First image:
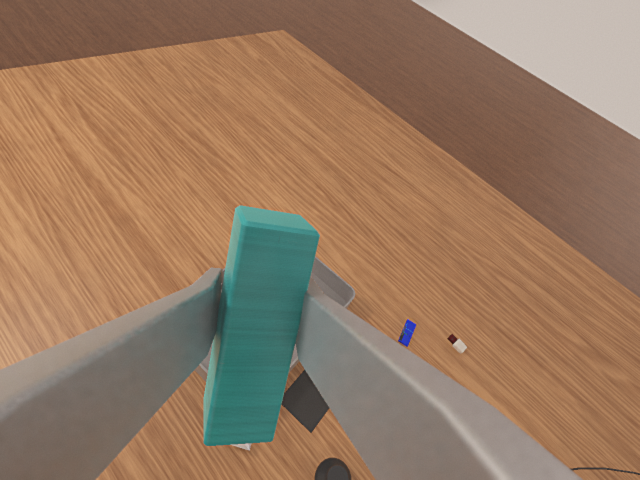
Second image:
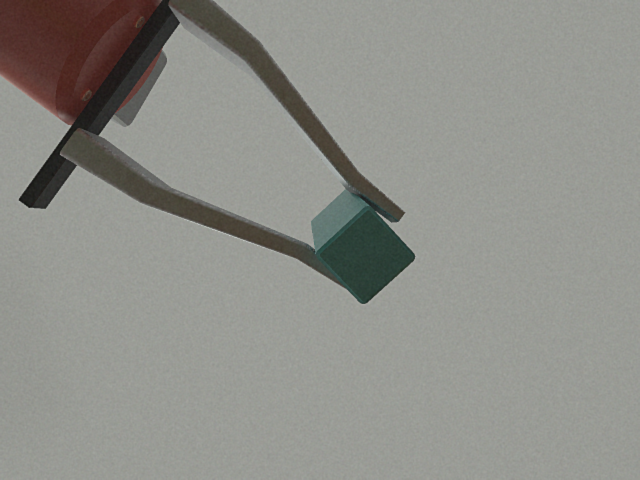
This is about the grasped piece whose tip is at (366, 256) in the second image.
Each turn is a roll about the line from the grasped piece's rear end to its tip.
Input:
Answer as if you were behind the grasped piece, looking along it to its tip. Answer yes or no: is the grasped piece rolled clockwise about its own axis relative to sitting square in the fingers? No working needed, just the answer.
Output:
No
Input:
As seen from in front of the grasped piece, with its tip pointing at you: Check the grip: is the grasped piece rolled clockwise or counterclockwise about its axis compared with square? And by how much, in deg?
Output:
Clockwise, 10 degrees
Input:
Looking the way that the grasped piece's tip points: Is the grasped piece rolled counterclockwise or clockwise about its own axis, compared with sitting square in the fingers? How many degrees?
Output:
Counterclockwise, 10 degrees
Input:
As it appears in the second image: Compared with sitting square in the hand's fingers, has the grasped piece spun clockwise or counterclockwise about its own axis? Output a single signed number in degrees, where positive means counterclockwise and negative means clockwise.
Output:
-10
